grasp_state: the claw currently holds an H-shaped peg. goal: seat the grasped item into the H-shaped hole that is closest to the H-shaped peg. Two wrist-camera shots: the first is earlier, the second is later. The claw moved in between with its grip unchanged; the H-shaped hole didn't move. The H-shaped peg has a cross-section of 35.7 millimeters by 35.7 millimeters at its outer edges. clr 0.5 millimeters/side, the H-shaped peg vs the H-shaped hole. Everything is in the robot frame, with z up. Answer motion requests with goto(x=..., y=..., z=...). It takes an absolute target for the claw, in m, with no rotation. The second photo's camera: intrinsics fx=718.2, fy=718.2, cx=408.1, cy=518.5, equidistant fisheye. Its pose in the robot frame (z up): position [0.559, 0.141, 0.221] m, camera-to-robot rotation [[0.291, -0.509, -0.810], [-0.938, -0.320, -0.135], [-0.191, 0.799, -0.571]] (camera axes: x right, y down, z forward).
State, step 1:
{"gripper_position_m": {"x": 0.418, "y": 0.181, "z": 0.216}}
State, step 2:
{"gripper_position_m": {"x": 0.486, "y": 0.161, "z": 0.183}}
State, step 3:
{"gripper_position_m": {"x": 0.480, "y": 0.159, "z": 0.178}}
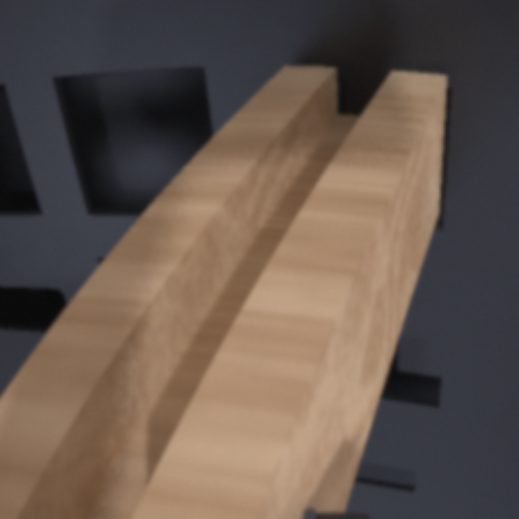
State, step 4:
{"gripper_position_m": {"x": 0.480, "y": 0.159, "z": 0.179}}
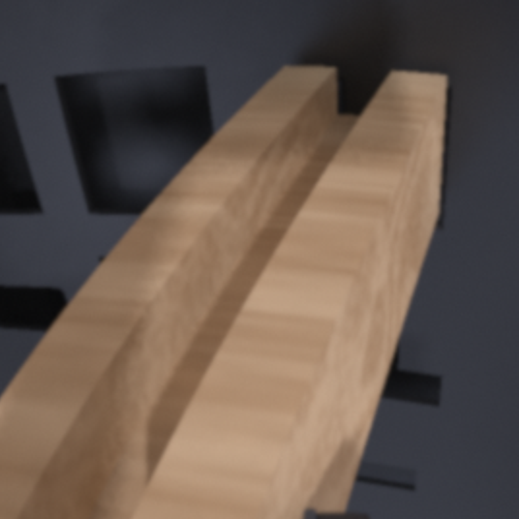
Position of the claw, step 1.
{"x": 0.418, "y": 0.181, "z": 0.216}

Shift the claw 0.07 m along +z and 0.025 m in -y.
goto(x=0.480, y=0.134, z=0.249)

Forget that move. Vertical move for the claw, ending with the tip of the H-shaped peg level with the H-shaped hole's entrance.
goto(x=0.480, y=0.159, z=0.176)
